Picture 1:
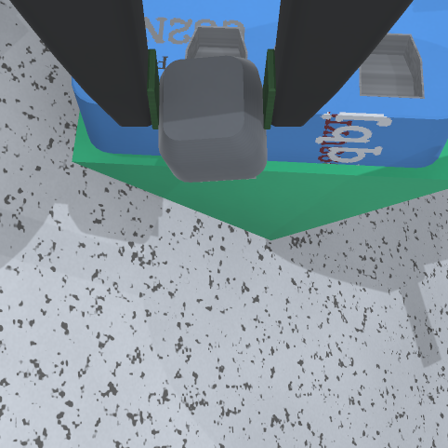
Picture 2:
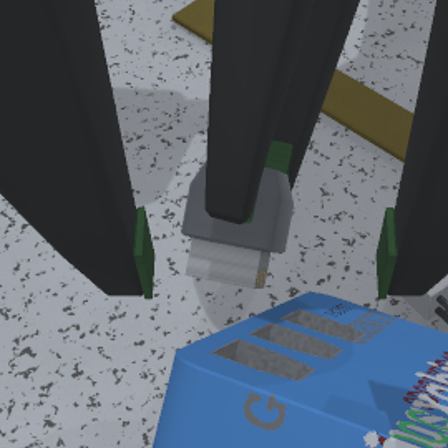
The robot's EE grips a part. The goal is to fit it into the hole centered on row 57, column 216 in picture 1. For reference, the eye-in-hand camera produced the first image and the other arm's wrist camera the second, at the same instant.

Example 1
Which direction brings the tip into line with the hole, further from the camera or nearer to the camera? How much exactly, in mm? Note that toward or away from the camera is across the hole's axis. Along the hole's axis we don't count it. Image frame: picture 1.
22.9 mm further
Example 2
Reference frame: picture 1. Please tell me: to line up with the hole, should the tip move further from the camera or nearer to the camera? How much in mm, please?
22.9 mm further
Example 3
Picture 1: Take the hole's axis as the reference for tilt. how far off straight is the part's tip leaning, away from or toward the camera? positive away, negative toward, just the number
+6°
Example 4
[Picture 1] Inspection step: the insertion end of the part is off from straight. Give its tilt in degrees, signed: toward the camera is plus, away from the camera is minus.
-6°
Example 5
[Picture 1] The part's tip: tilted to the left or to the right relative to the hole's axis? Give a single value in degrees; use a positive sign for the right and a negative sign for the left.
8
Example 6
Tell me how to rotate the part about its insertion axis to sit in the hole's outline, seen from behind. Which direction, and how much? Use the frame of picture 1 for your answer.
Clockwise, 4 degrees
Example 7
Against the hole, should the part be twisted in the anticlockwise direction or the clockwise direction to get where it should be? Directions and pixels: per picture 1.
clockwise
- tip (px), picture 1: (224, 145)
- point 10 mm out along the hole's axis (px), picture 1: (215, 31)
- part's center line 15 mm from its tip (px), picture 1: (212, 118)
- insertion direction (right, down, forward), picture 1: [0.02, 0.49, 0.87]
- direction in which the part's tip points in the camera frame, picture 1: [0.17, 0.39, 0.91]
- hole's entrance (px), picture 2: (324, 325)
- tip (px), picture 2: (226, 282)
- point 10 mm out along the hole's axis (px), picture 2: (337, 281)
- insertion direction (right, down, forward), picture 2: [-0.25, 0.95, 0.19]
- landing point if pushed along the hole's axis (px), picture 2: (223, 294)
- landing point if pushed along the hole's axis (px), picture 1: (225, 151)
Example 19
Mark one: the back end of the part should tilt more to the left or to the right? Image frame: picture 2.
right
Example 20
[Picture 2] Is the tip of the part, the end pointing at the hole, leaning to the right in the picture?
Yes
